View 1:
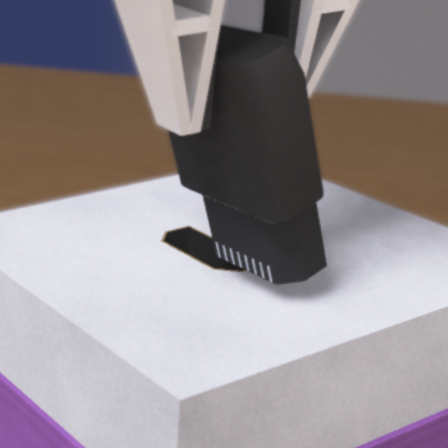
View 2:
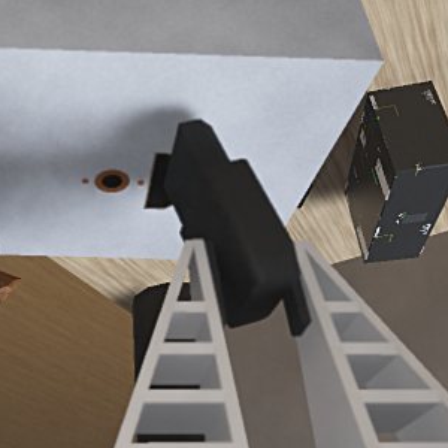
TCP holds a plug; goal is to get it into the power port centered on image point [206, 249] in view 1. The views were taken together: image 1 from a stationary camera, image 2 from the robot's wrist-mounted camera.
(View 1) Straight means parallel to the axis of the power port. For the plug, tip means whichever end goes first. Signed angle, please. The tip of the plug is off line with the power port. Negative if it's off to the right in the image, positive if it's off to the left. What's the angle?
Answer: -14°

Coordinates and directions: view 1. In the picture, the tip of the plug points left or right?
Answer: right

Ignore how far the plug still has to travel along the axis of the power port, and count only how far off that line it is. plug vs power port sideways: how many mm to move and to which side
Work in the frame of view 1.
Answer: 11 mm, left

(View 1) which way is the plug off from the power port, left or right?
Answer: right

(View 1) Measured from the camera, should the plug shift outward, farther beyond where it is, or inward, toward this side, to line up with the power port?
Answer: Outward

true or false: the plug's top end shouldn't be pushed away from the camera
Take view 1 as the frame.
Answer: false

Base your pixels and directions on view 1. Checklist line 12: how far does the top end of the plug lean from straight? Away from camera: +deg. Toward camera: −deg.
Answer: -11°
